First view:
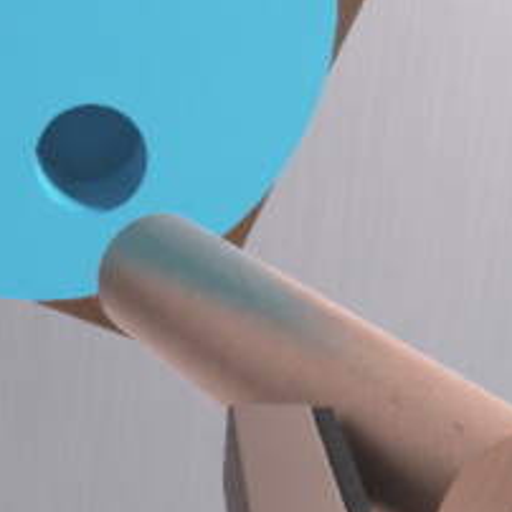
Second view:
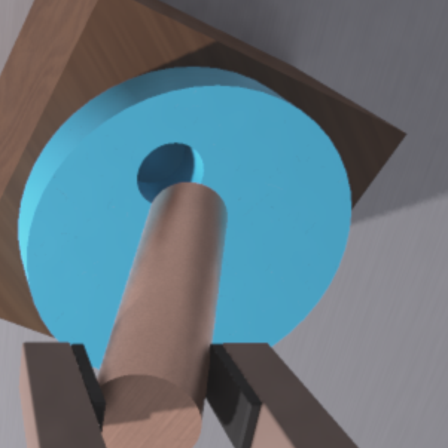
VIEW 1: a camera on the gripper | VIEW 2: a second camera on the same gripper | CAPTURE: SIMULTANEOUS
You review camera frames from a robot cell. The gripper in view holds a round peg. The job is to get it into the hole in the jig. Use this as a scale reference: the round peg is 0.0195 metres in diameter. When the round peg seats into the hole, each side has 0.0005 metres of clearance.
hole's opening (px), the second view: (170, 175)

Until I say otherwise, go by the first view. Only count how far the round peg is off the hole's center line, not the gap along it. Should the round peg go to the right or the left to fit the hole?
It should go to the left.
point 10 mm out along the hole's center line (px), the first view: (93, 176)
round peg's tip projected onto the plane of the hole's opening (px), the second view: (145, 159)
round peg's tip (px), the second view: (187, 218)
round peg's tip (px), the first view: (155, 274)
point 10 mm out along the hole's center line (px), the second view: (179, 187)

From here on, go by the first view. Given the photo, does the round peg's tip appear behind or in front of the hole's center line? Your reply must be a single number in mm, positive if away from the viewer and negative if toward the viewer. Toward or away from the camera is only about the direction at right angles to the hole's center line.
+6

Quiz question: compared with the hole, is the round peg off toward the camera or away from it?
Away from it
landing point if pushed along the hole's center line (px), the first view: (137, 186)
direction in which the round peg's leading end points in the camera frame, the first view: [-0.39, -0.37, 0.84]
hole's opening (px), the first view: (91, 160)
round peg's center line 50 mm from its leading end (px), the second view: (165, 316)
